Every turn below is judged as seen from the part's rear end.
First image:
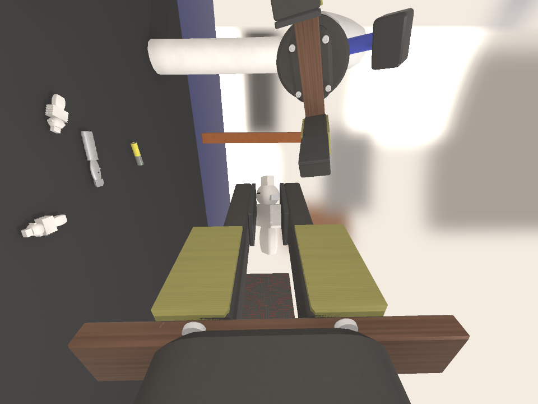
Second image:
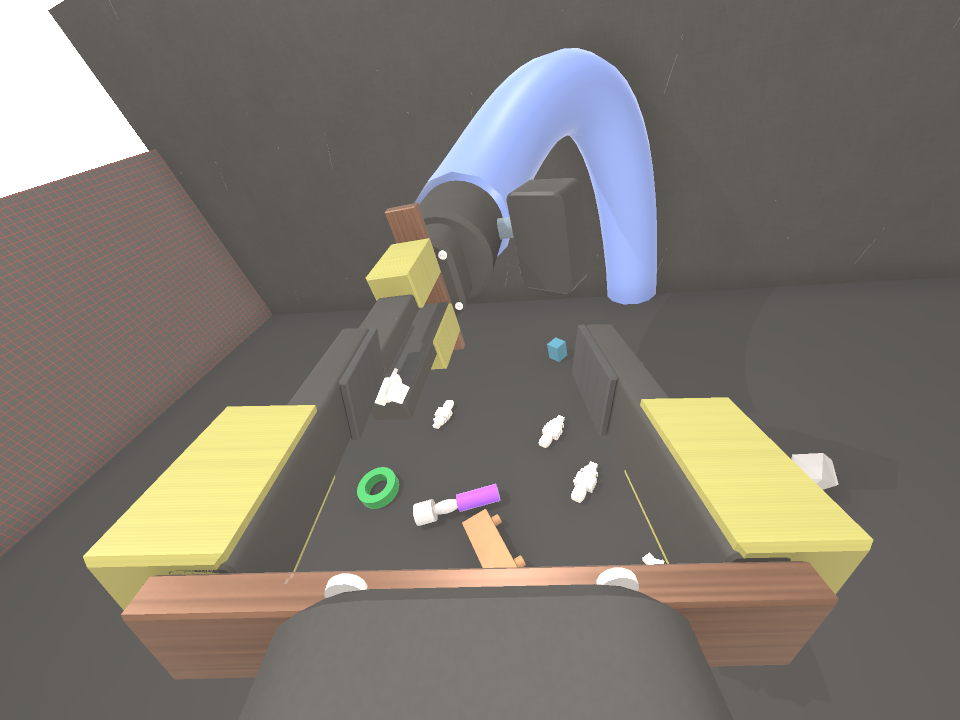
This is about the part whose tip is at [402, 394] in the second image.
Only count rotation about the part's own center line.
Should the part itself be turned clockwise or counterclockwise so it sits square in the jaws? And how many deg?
counterclockwise, 31 deg

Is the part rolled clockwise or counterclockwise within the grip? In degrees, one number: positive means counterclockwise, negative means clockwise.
-31
